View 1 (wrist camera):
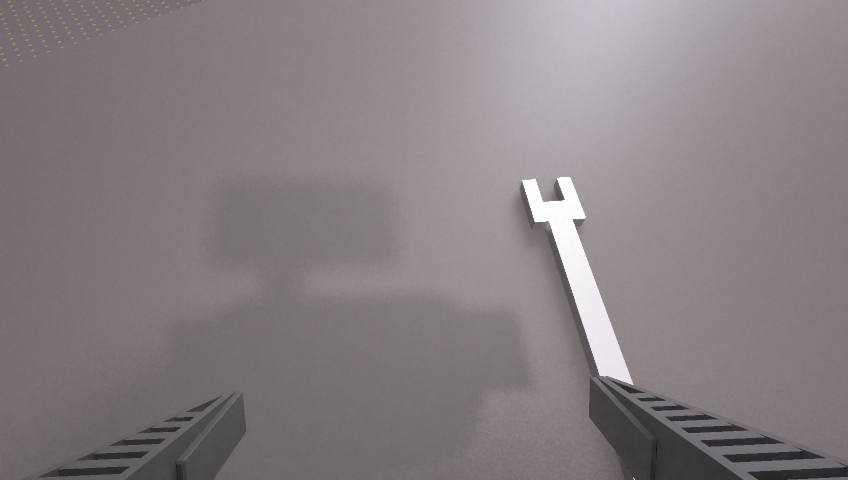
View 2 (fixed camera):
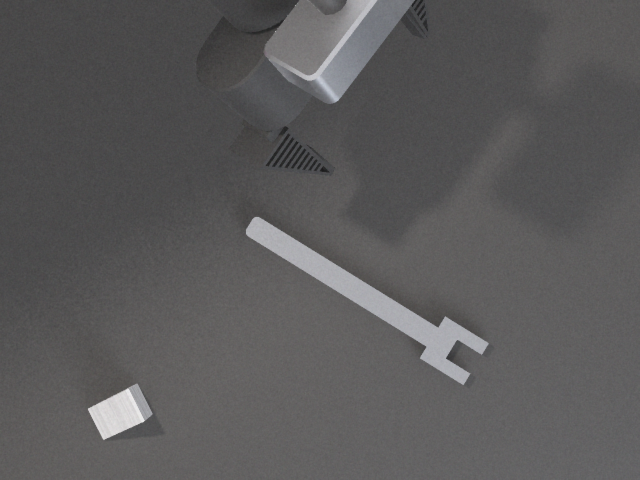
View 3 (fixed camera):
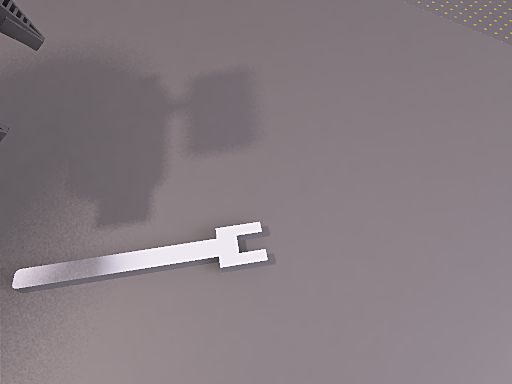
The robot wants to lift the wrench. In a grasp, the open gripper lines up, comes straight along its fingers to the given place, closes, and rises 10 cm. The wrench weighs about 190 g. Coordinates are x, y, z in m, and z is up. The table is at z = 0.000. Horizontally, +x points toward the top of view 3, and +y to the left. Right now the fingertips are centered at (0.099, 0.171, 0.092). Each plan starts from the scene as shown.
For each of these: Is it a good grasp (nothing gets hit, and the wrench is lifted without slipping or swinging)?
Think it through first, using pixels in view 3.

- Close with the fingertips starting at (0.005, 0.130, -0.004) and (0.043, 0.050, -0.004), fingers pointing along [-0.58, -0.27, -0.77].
Open fingertips: (104, 278) and (219, 232)
Their height above the table: -0.004 m
Way in: a finger hits the wrench at (87, 258).
Answer: No

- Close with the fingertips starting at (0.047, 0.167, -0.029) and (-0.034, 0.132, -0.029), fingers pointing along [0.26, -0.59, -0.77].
Open fingertips: (81, 244) and (100, 345)
Their height above the table: -0.029 m
Way in: a finger hits the table at (34, 360).
Answer: No

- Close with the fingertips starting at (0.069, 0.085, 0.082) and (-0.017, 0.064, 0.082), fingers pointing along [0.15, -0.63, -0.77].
Open fingertips: (151, 127) and (164, 249)
Their height above the table: 0.082 m
Way in: clear.
Between the pads: nothing. They close 0.092 m short of it.
Answer: No
